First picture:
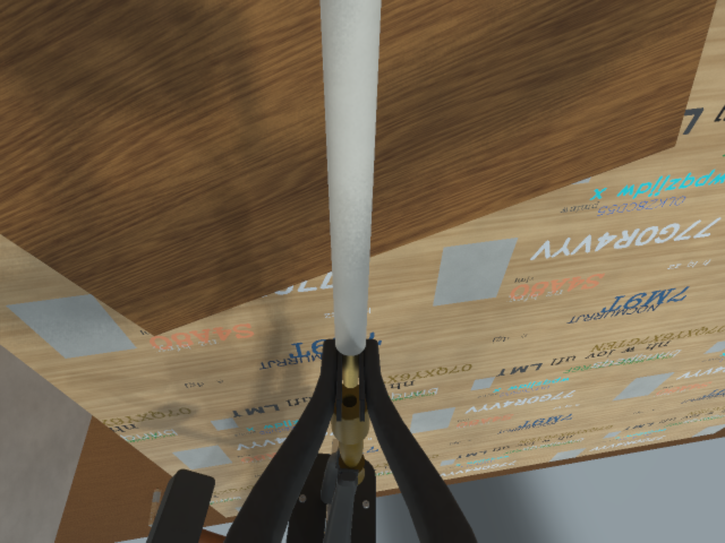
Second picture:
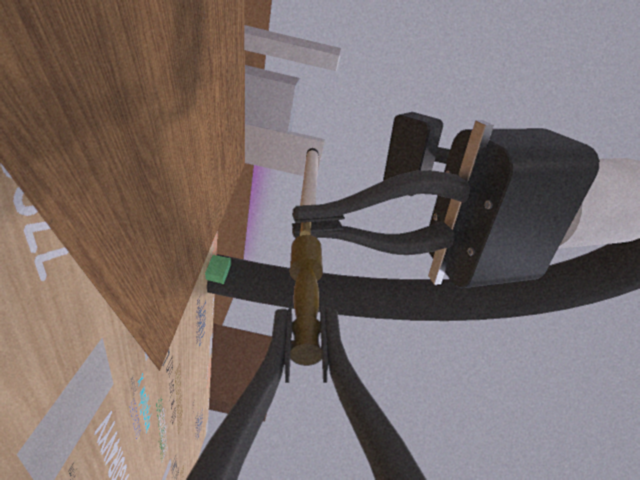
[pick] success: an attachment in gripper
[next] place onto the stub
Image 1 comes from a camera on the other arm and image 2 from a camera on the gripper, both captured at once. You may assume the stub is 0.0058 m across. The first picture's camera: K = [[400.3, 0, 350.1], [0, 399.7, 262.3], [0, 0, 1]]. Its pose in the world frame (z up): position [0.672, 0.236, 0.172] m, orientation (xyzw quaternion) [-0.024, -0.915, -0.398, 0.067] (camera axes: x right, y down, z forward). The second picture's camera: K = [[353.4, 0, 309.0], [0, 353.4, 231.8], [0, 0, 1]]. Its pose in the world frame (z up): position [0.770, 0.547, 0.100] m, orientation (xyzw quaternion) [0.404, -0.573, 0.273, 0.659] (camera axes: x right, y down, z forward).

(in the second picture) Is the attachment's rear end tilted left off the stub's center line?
No
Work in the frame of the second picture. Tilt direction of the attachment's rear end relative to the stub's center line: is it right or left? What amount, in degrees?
Right, 3 degrees
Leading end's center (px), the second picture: (306, 247)
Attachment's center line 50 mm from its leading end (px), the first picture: (351, 456)
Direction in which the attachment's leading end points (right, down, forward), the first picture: [-0.02, -0.76, -0.65]
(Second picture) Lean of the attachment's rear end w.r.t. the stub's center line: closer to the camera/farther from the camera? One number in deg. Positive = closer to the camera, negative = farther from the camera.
-1
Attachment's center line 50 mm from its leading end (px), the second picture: (306, 317)
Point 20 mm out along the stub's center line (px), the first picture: (350, 406)
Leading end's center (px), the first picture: (349, 400)
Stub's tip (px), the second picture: (305, 234)
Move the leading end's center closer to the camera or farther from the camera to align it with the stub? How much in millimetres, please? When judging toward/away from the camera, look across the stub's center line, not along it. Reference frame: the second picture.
0 mm
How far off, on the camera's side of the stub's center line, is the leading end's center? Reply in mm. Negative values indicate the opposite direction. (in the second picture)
0
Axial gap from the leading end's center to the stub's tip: 12 mm
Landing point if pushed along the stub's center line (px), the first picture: (349, 384)
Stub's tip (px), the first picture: (350, 381)
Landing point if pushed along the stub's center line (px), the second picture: (307, 234)
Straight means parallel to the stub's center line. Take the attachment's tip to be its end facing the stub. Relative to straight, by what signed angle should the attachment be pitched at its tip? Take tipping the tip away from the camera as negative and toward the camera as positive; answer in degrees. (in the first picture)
+3°
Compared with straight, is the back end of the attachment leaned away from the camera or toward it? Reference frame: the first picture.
Toward the camera
